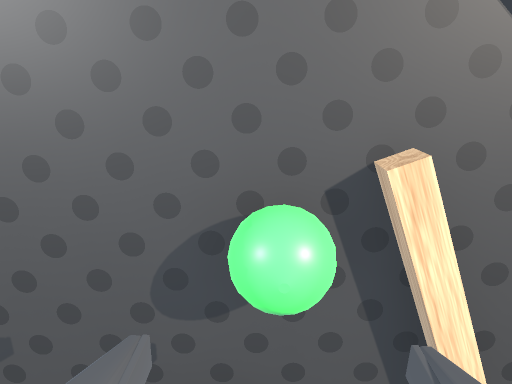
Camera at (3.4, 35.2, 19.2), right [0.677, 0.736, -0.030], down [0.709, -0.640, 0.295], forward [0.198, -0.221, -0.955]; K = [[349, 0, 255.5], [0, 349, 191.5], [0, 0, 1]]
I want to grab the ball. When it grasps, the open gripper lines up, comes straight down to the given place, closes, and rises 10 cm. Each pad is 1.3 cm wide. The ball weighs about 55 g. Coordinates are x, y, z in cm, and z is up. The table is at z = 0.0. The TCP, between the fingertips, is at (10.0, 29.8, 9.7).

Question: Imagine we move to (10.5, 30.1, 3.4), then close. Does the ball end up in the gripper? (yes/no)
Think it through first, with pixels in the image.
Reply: Open fingertips: (201, 261) and (370, 267)
Their height above the table: 3.4 cm
Way in: clear.
The fingers overlap it by 2.2 cm from their tips.
Width at the pads: 5.3 cm
Once gripped, the pads press on it about 10° from head-on.
Weight: about 55 g
Center of mass: (281, 258), 0.1 cm horizontally from the middle of where it's gripped
The pads can hold that.
Answer: yes
